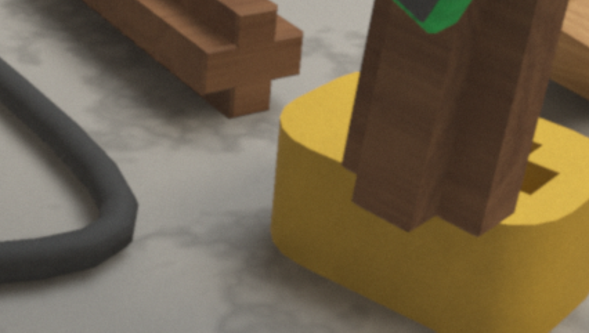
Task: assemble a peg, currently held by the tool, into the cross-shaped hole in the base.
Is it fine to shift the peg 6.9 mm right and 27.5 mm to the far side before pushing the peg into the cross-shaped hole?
Not yet. Swing the peg's top 5 degrees left, pivoting on its leading end. Then make that move, and slide it straight in.

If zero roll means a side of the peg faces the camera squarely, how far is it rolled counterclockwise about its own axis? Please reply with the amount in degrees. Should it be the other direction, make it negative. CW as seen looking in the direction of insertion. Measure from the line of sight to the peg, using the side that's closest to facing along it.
-27

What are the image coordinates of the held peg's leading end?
(426, 192)

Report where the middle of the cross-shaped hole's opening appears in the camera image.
(481, 158)

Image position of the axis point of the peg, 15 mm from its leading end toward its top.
(449, 88)

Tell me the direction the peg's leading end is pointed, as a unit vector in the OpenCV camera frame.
[-0.18, 0.91, 0.37]

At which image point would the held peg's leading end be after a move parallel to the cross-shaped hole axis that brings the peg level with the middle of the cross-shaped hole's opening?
(418, 247)
